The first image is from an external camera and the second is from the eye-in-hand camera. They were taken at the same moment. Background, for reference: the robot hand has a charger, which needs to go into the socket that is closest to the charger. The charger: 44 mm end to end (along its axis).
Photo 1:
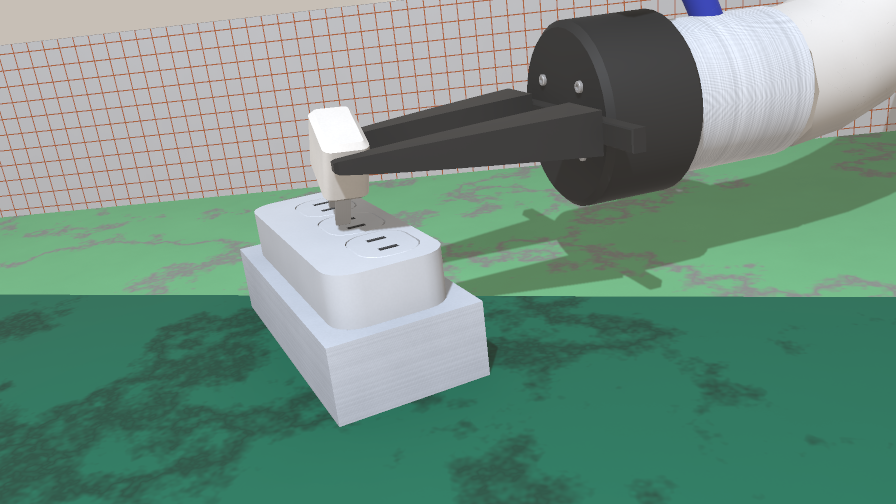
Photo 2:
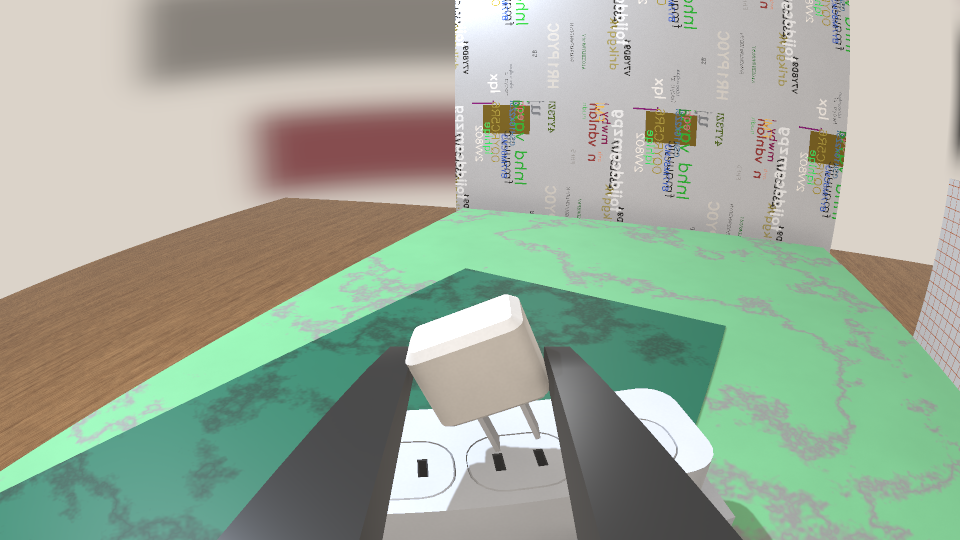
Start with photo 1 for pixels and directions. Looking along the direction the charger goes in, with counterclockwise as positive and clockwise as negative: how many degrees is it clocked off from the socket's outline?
-7.8°
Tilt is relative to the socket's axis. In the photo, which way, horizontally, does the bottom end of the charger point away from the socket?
Left
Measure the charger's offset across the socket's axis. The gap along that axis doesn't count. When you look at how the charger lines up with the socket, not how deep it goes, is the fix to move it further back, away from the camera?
Yes
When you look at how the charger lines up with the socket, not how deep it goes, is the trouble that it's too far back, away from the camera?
No
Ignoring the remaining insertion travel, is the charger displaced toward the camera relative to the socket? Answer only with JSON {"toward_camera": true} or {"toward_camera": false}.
{"toward_camera": true}
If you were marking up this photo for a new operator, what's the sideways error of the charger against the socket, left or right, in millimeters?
Left, 4.3 mm
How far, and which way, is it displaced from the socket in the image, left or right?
4.3 mm left
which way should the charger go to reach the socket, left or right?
right
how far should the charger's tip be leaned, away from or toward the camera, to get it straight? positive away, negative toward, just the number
-21.5°
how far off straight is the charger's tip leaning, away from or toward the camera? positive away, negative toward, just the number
+21.5°
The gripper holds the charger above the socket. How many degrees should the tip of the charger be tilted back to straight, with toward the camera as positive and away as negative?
+21.5°
